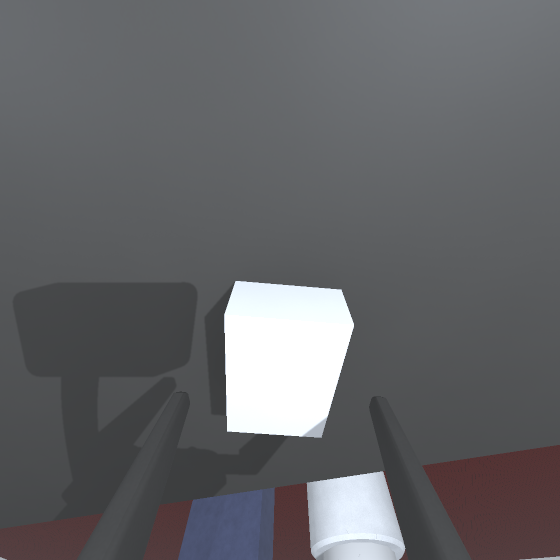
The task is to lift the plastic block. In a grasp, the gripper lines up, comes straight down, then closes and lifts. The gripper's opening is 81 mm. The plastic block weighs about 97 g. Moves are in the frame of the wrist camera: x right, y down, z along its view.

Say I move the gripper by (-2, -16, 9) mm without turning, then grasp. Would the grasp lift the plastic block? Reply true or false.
true

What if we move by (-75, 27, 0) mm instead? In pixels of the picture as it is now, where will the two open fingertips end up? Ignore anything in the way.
(22, 457) and (202, 462)

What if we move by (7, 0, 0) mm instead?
(204, 398) and (385, 402)

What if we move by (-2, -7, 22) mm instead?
(200, 365) and (352, 369)

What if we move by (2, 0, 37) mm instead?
(214, 369) and (351, 372)

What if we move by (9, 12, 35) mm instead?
(226, 391) and (365, 394)

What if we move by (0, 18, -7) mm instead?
(183, 447) and (375, 452)
